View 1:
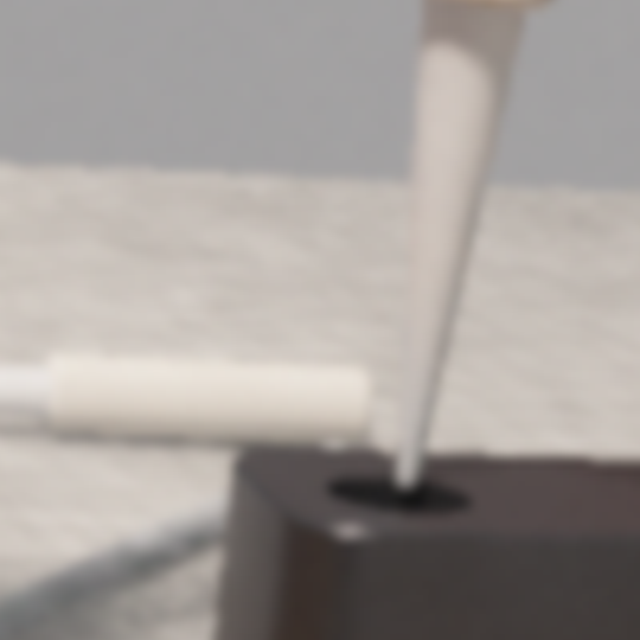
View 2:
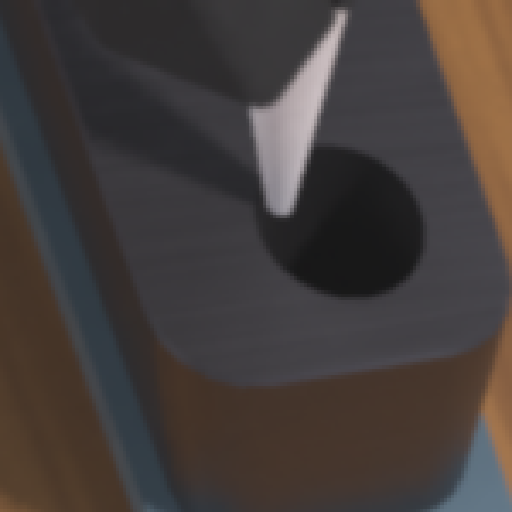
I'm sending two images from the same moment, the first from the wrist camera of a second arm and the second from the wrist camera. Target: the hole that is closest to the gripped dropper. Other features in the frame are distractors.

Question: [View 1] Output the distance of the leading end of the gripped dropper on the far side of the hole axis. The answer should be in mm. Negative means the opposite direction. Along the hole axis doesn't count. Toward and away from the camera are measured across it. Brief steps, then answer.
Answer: View 1: lower end at (406,481), hole at (399,495)
View 2: lower end at (279,204), hole at (341,222)
Let g be the gap along the axis, d the offset away from view 1's camera, and s the offset to the right in view 1
s ≈ 0.5 mm
In view 1 it looks 1.3 mm out along the axis: 0.97 g + 0.25 d = 1.3
In view 2 it looks -4.5 mm across the axis (right is positive): -1.0 d - 0.04 s = -4.5
Solving: g = 0.2 mm, d = 4.5 mm
Answer: 4.5

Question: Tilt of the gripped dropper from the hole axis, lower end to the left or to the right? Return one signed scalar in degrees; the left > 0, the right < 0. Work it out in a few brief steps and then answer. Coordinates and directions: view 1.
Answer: Lower end at (406,481)
30 mm back along its center line: (455,142)
If it were straight, that would be at (448,140)
The difference has a component of 6.8 px to the right
At about 11.99 px/mm, that's 6.8 / 11.99 = 0.6 mm
Its upper end leans asin(0.6 / 30) = 1° that way, so its lower end points to the left
Answer: 1

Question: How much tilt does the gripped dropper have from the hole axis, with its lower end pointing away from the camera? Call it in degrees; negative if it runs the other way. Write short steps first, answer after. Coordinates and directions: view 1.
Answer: If it were straight, the gripped dropper would be seen about 76° from end-on
It's seen about 75° from end-on
Its upper end leans 76 - 75 = 1° nearer to the camera, so its lower end points further from the camera
Answer: 1
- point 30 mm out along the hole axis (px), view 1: (441,149)
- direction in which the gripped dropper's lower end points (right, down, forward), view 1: [-0.18, 0.97, 0.19]
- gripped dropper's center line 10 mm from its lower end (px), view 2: (282,145)
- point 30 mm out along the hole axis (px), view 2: (355,37)
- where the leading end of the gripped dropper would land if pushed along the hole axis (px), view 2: (279,205)
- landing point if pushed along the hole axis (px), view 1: (406,483)
